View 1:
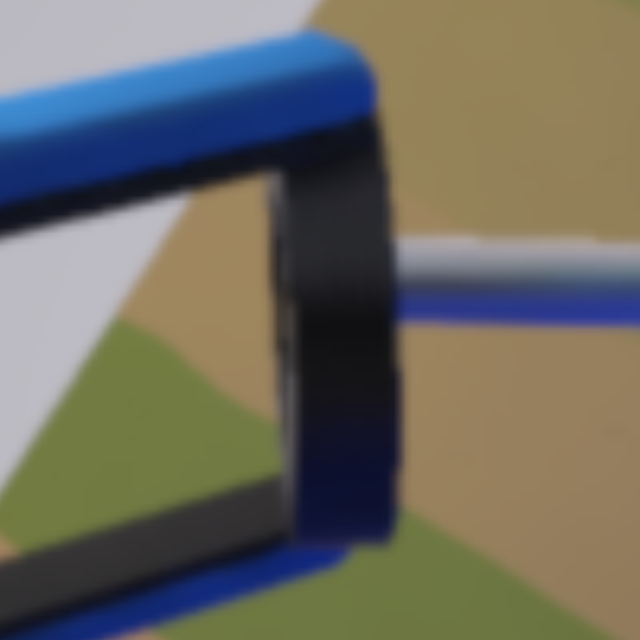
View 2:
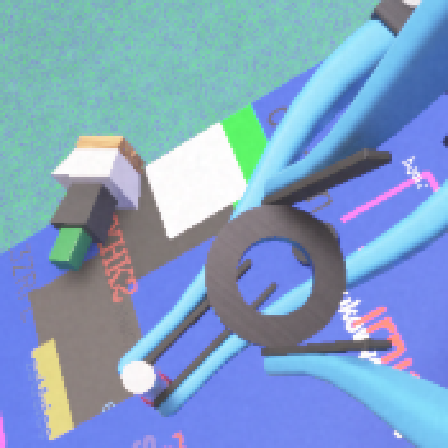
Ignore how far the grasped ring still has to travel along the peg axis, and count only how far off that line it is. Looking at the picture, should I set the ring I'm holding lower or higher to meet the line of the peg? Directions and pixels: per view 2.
lower
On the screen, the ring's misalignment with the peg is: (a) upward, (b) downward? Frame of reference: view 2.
(a) upward
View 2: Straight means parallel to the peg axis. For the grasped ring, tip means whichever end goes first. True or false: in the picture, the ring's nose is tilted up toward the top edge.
True
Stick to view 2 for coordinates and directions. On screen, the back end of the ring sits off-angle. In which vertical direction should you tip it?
Up
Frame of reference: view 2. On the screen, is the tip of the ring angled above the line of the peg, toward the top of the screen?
Yes
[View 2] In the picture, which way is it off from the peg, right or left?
right
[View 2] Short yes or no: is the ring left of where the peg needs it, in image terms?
No
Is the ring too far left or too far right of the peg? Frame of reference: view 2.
right
